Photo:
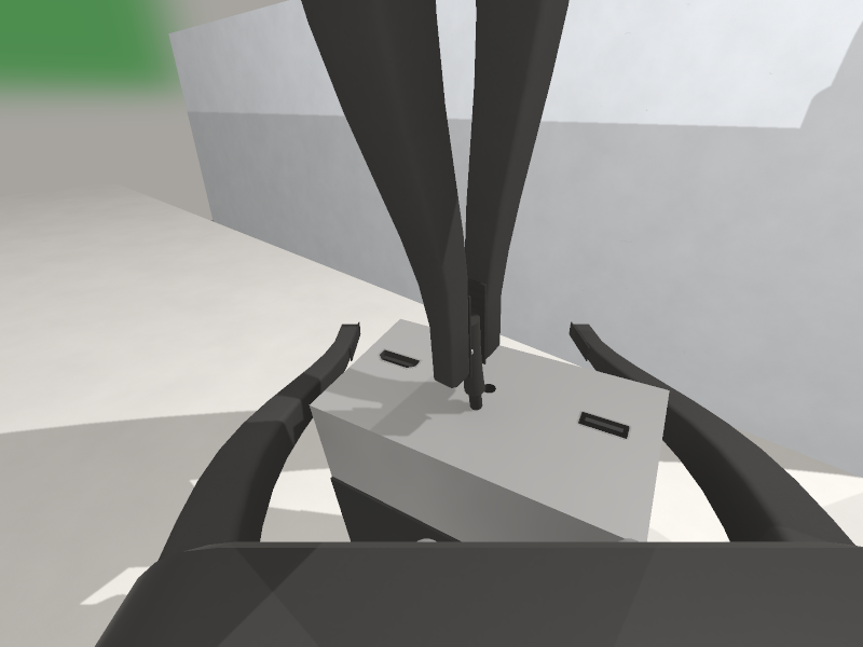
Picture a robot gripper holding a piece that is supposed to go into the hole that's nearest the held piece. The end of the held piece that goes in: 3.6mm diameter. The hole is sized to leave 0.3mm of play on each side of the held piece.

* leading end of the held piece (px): (476, 405)
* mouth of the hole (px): (489, 388)
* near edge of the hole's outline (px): (489, 393)
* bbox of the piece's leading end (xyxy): [469, 401, 482, 410]
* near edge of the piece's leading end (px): (476, 410)
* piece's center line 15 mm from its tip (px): (472, 367)
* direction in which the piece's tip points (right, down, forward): [0.13, 0.81, 0.58]
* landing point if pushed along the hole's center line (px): (476, 406)
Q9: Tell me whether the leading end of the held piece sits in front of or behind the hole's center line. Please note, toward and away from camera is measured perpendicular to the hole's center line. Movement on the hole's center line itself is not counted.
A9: in front
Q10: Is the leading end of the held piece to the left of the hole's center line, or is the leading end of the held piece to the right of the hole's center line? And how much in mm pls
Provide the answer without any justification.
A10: left, 3.7 mm
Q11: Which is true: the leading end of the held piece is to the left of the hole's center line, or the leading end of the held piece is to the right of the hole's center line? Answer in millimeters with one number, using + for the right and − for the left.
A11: -3.7
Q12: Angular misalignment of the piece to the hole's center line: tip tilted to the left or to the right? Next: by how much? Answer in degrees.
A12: right, 3.0°
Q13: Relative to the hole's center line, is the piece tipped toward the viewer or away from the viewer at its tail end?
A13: toward
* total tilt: 3.8°
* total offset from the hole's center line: 8.4 mm
